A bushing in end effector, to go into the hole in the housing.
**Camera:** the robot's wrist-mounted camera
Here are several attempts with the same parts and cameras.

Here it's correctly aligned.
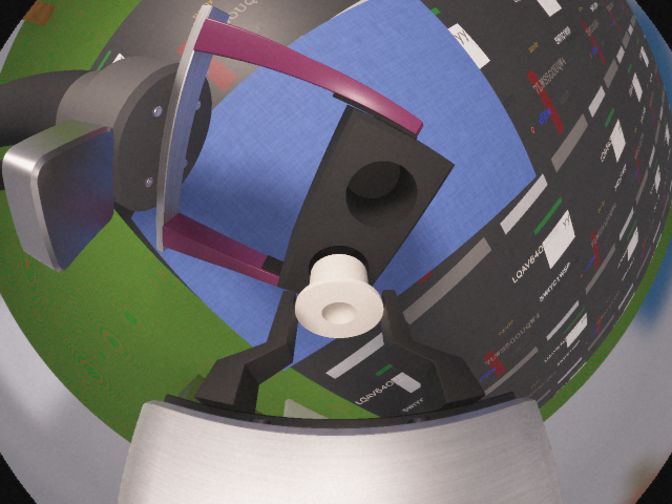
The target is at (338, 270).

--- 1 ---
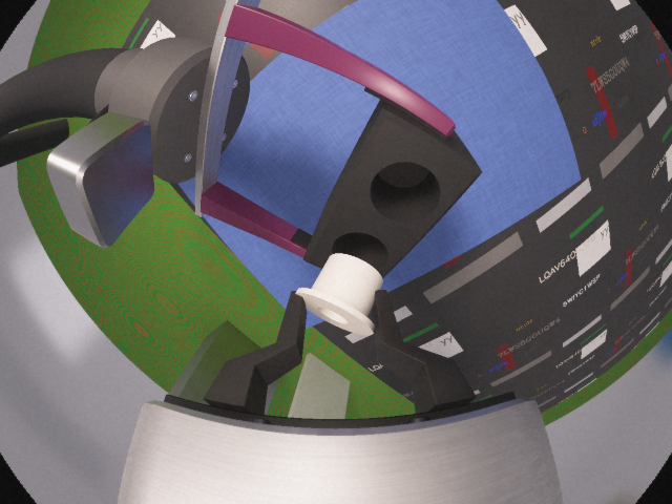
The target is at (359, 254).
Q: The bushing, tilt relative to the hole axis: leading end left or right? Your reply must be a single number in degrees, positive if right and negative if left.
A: 14
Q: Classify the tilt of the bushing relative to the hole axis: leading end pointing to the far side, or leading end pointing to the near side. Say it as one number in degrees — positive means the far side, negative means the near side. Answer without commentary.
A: -15
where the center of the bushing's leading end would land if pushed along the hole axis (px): (360, 243)

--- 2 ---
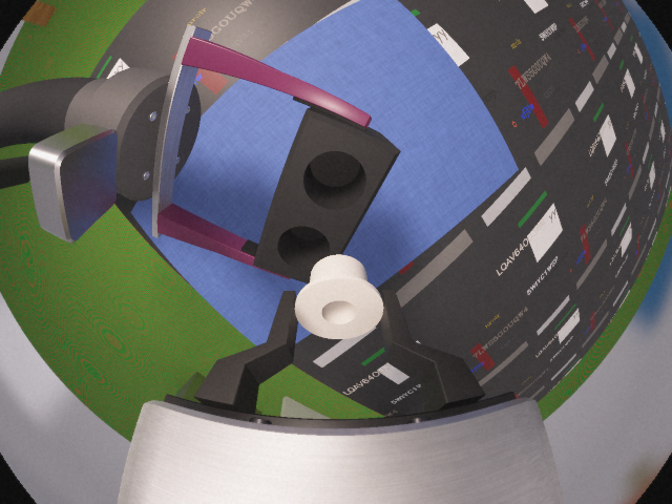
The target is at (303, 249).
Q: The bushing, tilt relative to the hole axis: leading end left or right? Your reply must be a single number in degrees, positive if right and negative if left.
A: 0
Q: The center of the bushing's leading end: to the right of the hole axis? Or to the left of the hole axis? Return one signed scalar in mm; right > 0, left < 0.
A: 17.0
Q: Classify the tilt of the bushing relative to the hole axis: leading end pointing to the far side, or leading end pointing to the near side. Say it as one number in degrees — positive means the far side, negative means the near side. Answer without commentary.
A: 3
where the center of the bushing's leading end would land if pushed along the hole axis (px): (338, 249)

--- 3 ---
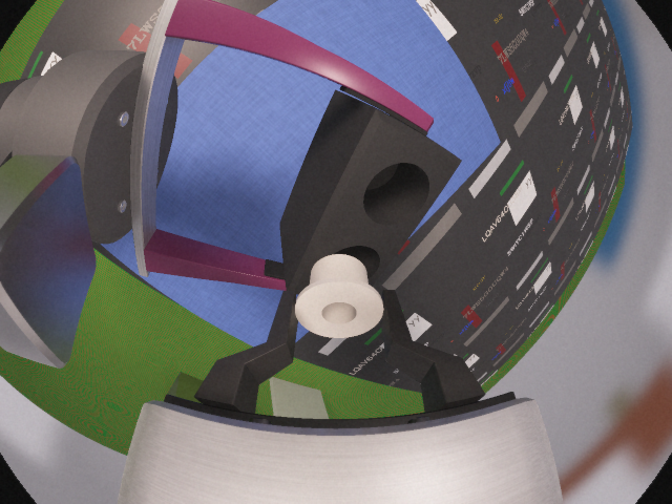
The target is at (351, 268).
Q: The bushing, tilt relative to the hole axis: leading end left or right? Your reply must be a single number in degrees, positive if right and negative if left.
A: 11
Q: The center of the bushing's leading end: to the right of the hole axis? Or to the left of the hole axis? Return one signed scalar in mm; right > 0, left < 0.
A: -6.3
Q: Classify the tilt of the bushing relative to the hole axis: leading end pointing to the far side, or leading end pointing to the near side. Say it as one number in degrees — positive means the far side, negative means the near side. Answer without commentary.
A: 11
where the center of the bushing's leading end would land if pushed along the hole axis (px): (337, 271)

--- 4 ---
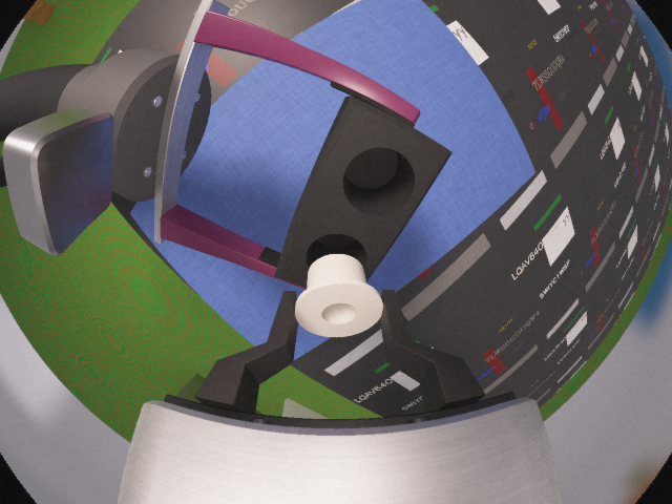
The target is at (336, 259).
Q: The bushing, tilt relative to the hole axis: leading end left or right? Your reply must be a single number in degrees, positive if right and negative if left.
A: -4
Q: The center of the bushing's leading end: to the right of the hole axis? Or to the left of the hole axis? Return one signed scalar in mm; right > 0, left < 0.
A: -0.1
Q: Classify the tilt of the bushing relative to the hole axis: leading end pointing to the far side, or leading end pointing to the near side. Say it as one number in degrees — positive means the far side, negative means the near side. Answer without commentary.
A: -2
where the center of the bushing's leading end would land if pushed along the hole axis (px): (336, 266)
